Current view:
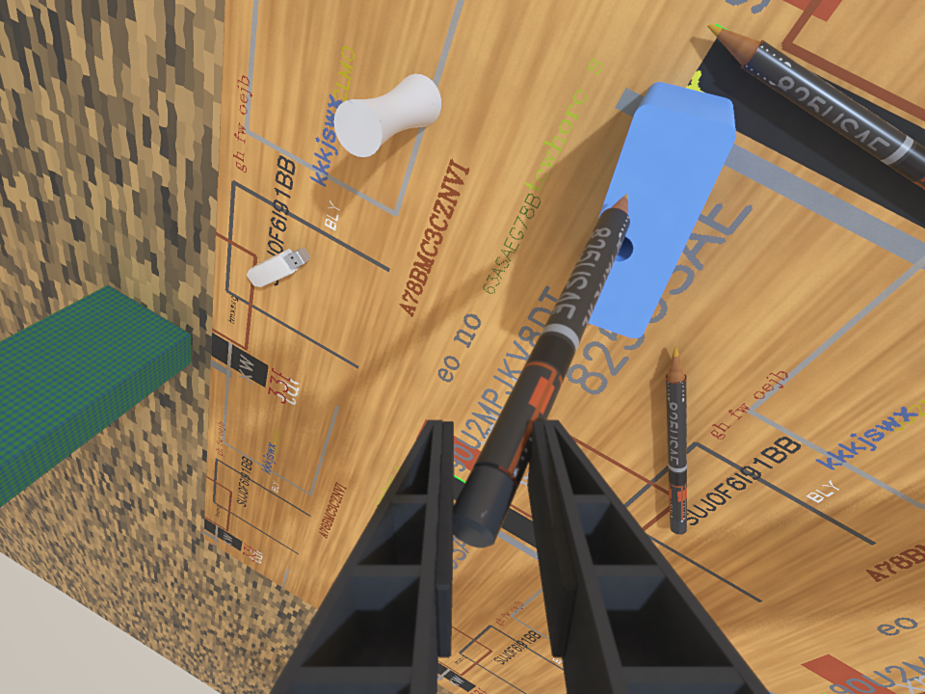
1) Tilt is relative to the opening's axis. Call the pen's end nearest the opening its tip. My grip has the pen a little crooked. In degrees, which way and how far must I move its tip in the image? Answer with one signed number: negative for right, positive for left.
2°
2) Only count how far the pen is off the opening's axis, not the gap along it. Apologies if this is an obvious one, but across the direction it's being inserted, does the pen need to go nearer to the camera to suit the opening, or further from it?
further
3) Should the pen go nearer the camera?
No
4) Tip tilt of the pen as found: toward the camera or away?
As found, the tip is tilted 10° toward the camera.
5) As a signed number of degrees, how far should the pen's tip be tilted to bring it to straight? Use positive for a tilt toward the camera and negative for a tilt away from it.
-10°
